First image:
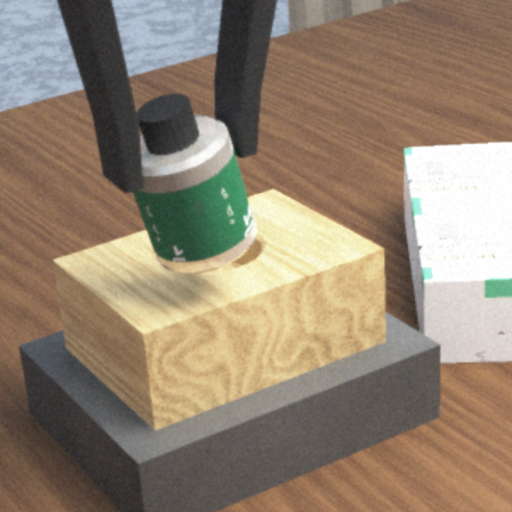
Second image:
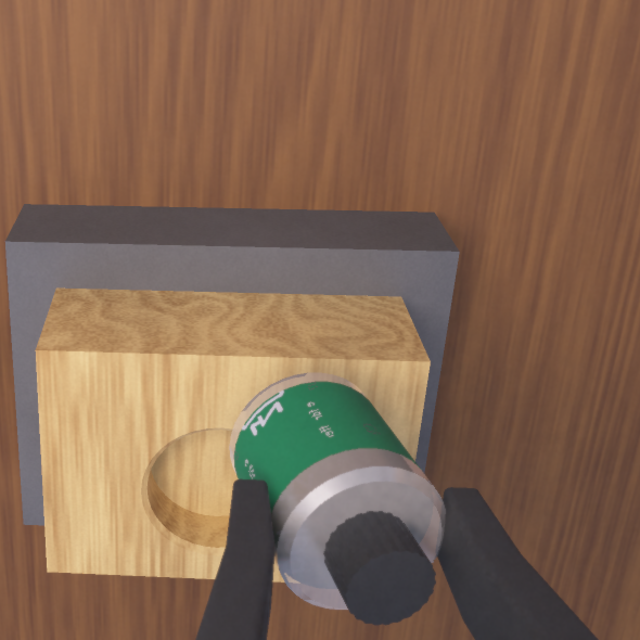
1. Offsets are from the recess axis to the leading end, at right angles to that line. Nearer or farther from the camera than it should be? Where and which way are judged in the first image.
nearer

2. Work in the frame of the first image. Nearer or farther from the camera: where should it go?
farther

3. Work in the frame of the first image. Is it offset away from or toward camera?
Toward

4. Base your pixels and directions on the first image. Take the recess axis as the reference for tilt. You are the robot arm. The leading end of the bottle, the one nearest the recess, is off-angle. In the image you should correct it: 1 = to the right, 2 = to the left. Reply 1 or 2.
2

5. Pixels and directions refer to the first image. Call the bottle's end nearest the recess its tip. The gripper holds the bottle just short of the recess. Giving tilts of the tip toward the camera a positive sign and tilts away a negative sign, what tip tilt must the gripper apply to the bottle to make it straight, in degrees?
+7°
